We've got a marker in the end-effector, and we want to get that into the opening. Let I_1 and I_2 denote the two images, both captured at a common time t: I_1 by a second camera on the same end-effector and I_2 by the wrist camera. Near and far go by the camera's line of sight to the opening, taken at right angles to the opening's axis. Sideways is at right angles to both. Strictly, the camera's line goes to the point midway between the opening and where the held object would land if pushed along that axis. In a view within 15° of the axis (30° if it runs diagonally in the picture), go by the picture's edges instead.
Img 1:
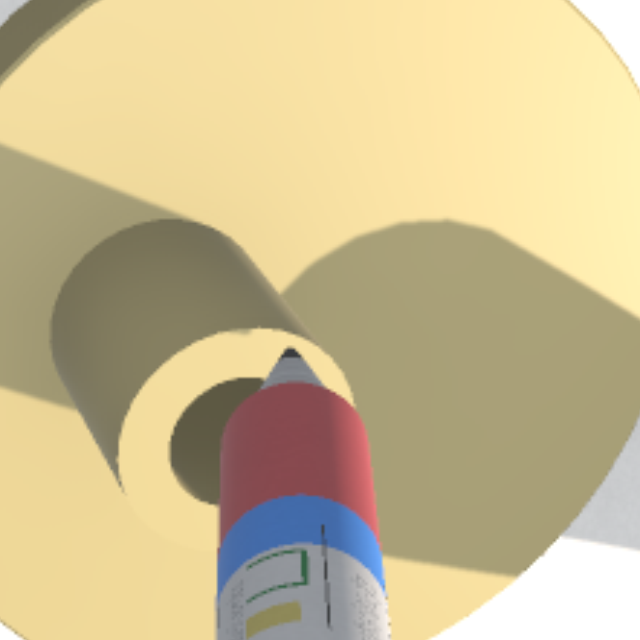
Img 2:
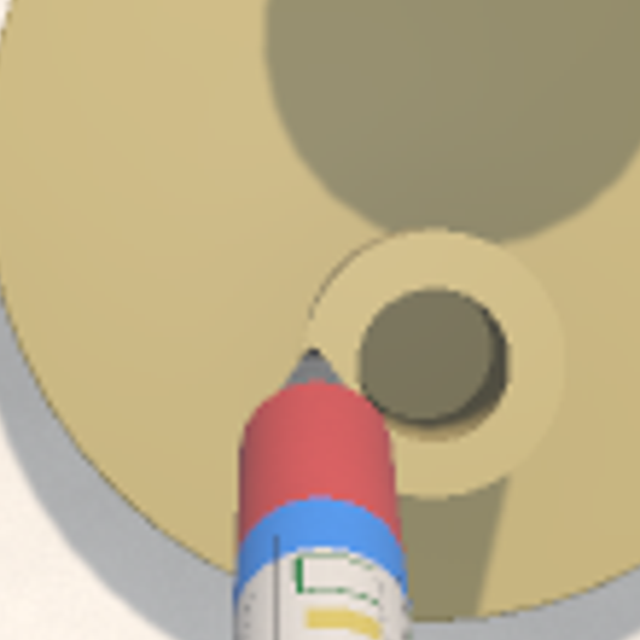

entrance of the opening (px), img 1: (238, 443)
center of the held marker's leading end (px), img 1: (290, 353)
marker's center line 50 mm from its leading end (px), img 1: (300, 592)
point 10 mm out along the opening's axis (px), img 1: (268, 488)
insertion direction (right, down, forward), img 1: [-0.32, -0.55, 0.78]
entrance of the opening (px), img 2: (433, 365)
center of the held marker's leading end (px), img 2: (312, 353)
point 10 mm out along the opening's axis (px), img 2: (438, 373)
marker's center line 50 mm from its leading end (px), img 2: (320, 599)
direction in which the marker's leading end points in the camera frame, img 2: [0.00, -0.52, 0.85]
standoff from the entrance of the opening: 3 mm
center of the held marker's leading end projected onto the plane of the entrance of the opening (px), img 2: (312, 351)
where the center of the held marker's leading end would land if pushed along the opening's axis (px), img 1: (280, 340)

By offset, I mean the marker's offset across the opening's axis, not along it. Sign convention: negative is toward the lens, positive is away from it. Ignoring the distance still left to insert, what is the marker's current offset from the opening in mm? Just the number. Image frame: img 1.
-7

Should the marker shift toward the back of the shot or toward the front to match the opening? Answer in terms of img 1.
Toward the back

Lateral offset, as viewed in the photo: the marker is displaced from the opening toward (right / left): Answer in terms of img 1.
Right

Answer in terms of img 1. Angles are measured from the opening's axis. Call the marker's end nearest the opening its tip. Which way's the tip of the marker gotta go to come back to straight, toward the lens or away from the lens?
Toward

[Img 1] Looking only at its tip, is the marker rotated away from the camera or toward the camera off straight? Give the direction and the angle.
Away from the camera, 13°
